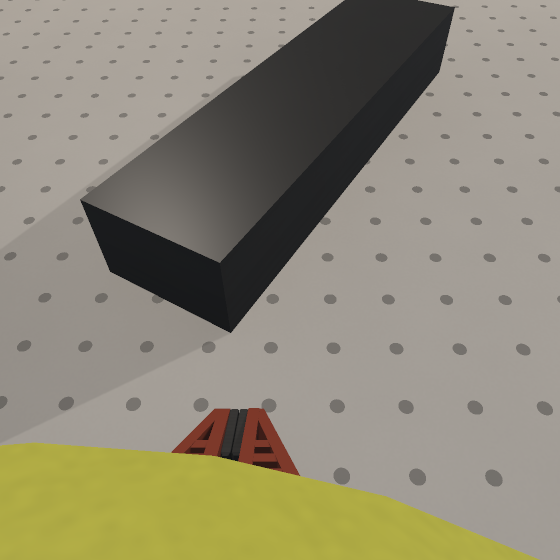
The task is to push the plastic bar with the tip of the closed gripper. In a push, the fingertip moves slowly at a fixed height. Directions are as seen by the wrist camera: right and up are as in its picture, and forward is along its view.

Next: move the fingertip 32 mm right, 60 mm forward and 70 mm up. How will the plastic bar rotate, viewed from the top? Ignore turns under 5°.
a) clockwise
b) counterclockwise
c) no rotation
c

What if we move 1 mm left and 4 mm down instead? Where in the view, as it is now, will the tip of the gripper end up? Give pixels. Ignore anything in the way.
[236, 436]

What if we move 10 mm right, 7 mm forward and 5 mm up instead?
[285, 387]

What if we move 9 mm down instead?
[239, 459]
